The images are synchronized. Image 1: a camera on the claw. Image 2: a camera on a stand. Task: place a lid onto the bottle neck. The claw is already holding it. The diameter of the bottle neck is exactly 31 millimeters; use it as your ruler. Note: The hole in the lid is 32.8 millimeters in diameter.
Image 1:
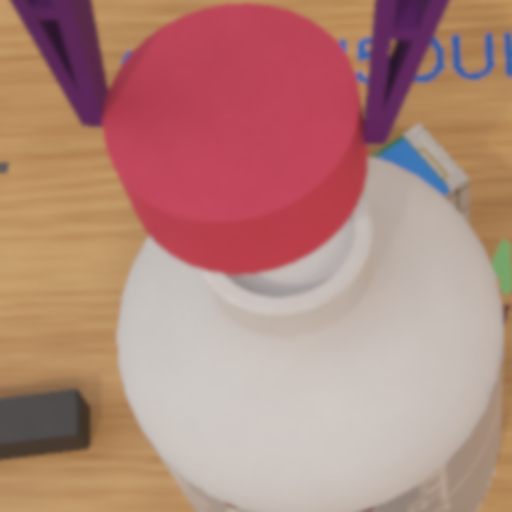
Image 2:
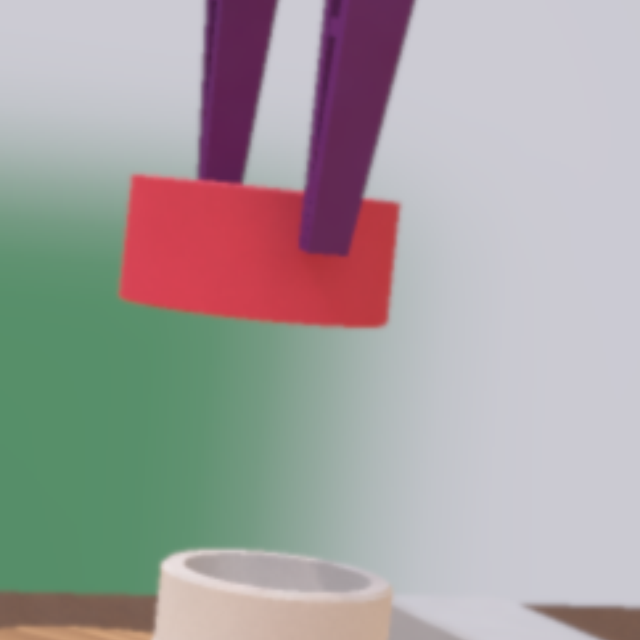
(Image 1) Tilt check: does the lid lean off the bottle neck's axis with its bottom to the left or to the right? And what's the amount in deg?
Right, 0.1 degrees
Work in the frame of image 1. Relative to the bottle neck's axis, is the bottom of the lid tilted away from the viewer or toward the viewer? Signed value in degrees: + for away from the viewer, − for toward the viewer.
-0.2
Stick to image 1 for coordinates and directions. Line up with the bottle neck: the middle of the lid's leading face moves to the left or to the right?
Right
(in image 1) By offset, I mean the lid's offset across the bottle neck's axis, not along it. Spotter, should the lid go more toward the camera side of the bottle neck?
No
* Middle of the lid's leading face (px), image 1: (247, 166)
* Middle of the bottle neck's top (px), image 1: (282, 230)
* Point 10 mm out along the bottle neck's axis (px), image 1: (274, 202)
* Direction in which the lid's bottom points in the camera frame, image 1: [0.13, 0.51, 0.85]
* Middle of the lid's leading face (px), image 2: (252, 310)
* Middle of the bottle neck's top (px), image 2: (277, 572)
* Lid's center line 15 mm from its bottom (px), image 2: (264, 197)
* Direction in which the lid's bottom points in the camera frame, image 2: [-0.10, 0.99, 0.03]
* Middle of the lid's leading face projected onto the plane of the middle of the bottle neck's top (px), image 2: (226, 570)
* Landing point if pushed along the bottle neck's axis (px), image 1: (278, 269)
